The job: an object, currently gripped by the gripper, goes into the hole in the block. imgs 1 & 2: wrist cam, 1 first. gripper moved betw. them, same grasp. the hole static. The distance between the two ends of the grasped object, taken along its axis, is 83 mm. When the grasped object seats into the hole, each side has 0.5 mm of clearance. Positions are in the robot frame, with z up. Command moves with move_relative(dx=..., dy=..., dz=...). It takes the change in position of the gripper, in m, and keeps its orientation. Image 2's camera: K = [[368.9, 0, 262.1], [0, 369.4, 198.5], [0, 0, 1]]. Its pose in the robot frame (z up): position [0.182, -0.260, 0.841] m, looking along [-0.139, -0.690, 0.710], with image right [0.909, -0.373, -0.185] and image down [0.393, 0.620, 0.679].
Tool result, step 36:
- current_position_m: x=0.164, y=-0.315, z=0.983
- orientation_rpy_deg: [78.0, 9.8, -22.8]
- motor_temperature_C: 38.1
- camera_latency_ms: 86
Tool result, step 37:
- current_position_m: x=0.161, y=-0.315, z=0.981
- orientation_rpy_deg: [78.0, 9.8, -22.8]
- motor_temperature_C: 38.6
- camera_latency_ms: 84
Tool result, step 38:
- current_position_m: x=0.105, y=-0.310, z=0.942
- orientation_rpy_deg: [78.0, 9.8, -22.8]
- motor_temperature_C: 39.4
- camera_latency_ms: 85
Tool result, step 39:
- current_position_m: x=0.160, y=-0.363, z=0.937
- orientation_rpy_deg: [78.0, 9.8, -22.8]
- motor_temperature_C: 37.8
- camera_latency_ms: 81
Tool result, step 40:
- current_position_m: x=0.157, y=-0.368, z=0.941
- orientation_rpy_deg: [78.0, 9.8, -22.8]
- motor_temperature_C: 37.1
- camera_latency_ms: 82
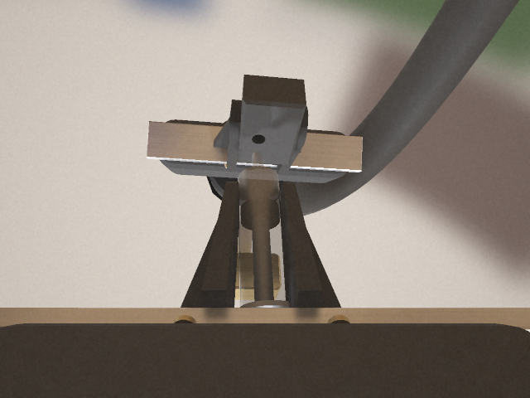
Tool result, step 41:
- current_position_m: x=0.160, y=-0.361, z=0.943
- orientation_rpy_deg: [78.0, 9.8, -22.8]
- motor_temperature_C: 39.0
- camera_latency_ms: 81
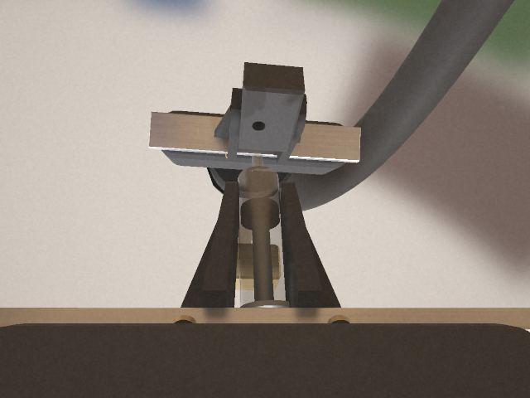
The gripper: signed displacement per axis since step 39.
x=0.000, y=0.002, z=0.006
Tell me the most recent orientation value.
[78.0, 9.8, -22.8]
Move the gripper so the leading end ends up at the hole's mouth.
move_relative(dx=-0.006, dy=-0.016, dz=-0.002)
